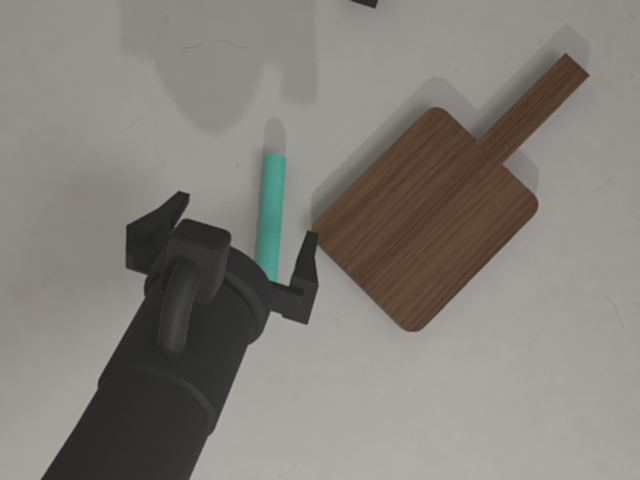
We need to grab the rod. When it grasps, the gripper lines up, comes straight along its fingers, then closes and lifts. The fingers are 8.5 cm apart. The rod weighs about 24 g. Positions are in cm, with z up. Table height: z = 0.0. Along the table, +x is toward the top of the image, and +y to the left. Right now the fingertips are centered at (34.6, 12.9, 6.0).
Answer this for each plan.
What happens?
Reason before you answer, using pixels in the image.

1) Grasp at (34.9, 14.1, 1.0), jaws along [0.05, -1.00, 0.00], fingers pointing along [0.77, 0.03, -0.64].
Open fingertips: (182, 224) and (294, 219)
Their height above the table: 1.0 cm
Way in: clear.
The fingers overlap it by 1.6 cm from their tips.
Width at the pads: 1.6 cm
Once gripped, the pads press on it about 5° from head-on.
Weight: about 24 g
Center of mass: (269, 230)
The pads can hold that.
Answer: It's held firmly, and lifts cleanly.
